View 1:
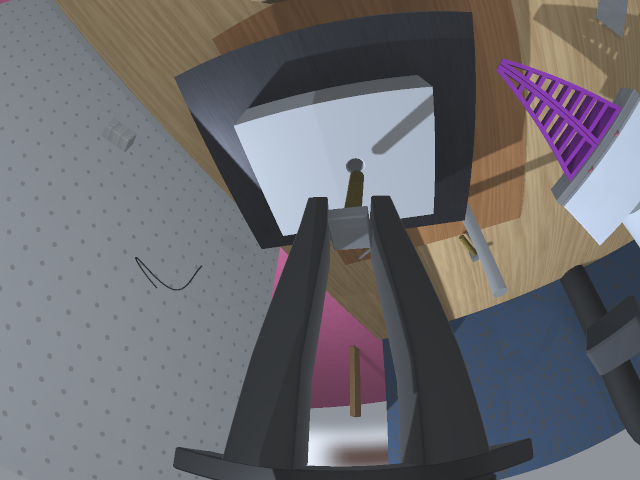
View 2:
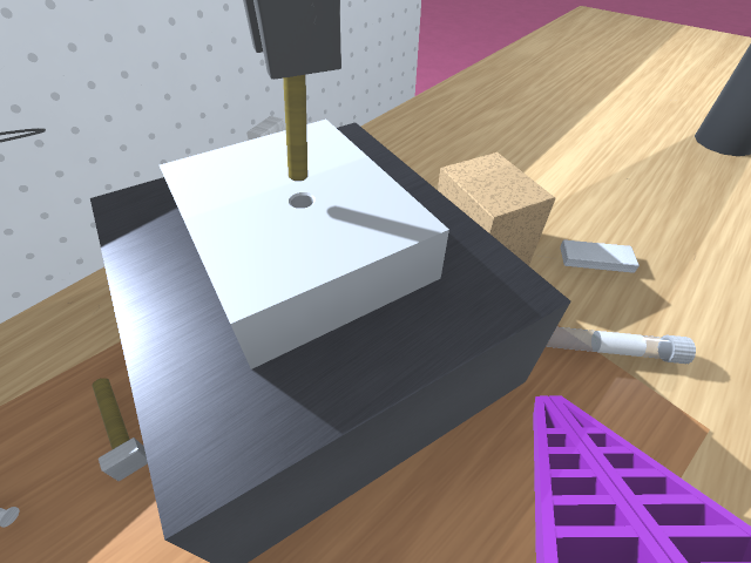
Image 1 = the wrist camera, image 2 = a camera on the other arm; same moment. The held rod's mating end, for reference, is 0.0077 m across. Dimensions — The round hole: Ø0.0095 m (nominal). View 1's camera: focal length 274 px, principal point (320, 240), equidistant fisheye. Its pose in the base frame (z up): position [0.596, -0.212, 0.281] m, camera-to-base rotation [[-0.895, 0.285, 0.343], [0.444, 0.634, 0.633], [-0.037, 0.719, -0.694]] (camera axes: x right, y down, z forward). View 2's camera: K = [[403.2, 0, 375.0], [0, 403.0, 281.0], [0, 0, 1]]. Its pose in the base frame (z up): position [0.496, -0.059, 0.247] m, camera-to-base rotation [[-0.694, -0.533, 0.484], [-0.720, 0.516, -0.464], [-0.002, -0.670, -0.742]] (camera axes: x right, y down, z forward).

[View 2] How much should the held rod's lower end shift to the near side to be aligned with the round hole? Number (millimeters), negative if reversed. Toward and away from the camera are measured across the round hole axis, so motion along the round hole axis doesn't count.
0.0
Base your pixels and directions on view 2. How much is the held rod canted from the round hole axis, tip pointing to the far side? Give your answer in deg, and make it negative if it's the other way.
-8
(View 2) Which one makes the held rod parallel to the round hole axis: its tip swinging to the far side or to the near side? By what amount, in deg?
far side, 8 deg
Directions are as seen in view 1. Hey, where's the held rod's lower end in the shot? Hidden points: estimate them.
(357, 176)
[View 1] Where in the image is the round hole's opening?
(355, 166)
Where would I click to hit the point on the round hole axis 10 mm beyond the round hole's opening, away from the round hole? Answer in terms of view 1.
(356, 175)
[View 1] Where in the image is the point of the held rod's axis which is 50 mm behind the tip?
(350, 229)
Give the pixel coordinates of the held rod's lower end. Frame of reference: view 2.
(298, 178)
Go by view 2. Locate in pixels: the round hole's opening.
(301, 200)
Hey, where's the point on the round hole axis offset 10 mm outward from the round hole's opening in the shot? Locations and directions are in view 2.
(298, 179)
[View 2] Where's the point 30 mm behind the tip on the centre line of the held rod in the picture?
(295, 98)
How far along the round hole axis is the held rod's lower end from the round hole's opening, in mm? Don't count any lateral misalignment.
10.8 mm
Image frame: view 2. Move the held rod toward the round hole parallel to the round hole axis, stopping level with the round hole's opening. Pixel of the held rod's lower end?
(301, 200)
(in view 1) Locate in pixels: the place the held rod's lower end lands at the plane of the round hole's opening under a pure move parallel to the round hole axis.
(355, 166)
